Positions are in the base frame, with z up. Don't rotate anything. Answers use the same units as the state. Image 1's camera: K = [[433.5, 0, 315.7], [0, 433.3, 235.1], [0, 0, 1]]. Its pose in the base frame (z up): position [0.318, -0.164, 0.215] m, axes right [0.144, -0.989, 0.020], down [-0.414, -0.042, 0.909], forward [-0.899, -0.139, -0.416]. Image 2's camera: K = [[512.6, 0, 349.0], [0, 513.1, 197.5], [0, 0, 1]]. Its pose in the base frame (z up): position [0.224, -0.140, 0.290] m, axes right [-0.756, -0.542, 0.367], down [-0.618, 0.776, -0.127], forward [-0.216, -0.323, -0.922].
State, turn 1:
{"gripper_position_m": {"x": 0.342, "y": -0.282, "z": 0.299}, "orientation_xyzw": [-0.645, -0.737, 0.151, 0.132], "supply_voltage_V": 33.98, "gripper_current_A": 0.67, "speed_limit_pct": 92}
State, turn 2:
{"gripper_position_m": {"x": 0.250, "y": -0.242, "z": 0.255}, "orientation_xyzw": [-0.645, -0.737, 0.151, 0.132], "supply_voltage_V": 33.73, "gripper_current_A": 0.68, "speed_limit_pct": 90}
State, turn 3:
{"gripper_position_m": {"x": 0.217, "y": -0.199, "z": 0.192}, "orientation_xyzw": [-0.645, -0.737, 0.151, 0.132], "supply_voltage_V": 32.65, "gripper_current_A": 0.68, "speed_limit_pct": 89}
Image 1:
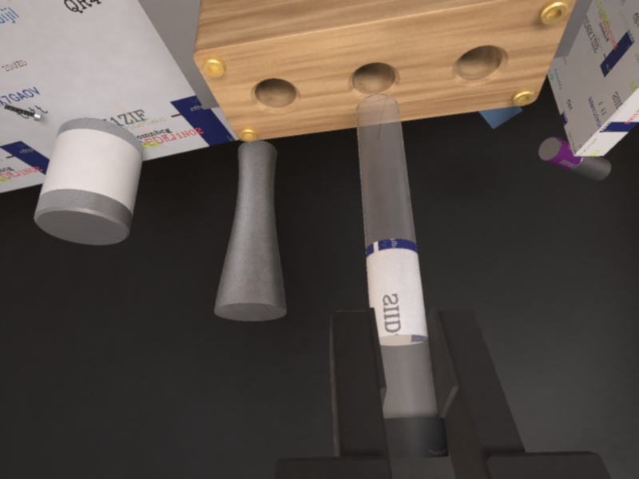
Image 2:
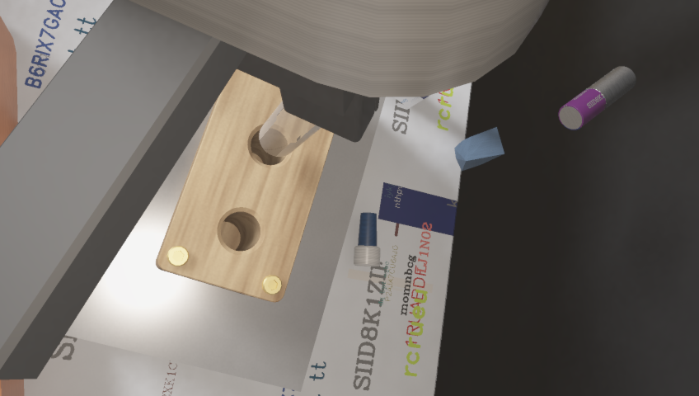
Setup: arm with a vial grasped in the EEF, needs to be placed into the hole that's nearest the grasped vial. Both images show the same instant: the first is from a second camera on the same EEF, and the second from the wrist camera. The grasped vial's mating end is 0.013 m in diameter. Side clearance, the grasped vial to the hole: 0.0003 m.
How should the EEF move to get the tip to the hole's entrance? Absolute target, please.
{"x": 0.217, "y": -0.199, "z": 0.182}
